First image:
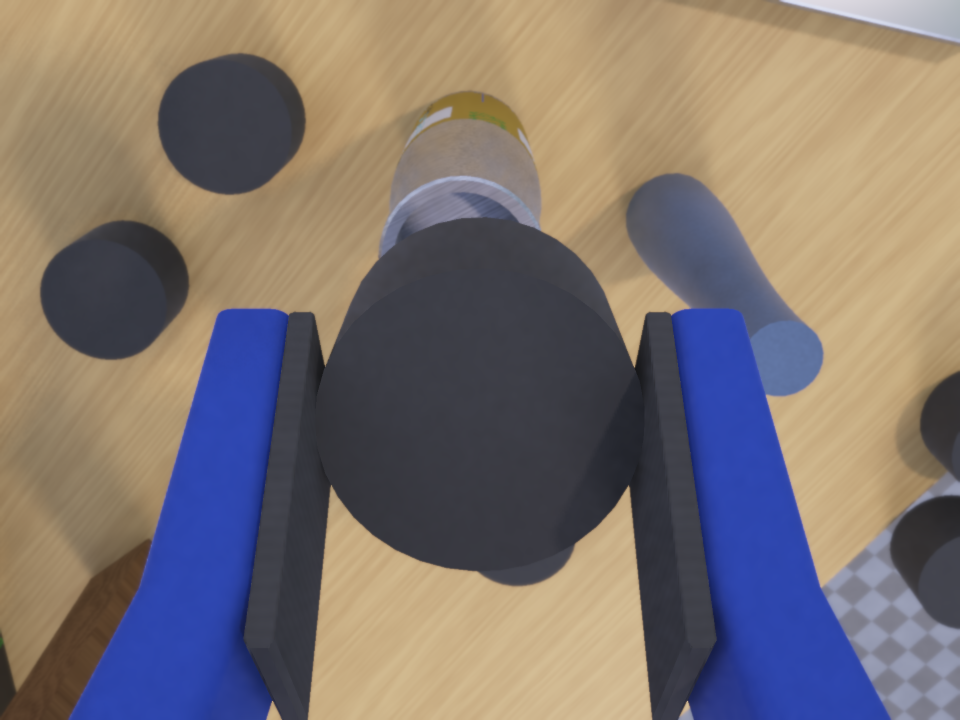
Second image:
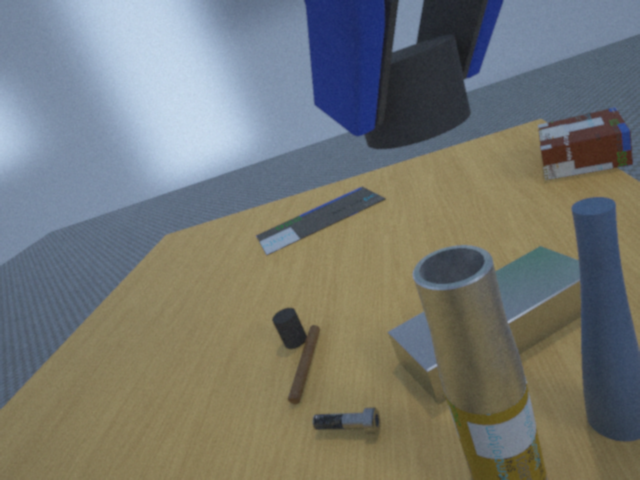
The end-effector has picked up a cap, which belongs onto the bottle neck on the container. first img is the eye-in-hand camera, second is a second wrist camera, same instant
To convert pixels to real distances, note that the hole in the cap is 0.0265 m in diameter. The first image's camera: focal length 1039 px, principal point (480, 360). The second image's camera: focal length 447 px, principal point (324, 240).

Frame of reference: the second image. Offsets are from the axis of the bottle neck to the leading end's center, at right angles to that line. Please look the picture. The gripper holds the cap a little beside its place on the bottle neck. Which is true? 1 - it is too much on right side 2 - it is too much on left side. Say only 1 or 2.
1
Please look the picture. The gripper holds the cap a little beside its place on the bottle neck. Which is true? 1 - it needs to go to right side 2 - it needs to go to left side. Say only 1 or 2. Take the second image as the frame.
2
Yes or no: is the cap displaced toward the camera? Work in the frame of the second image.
No
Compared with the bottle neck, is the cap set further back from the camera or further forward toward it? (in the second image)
Further back
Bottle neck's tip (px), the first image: (461, 260)
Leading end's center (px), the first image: (479, 351)
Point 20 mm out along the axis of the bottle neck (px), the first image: (459, 299)
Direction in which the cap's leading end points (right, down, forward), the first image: [0.00, -0.35, 0.94]
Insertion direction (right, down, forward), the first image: [0.00, -0.35, 0.94]
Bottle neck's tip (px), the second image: (451, 265)
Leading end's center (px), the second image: (417, 128)
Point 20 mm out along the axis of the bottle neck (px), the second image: (435, 209)
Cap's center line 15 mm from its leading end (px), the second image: (403, 75)
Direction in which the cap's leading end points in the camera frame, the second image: [0.34, 0.85, 0.39]
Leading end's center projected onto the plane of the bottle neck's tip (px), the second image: (452, 259)
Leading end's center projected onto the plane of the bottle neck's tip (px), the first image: (479, 250)
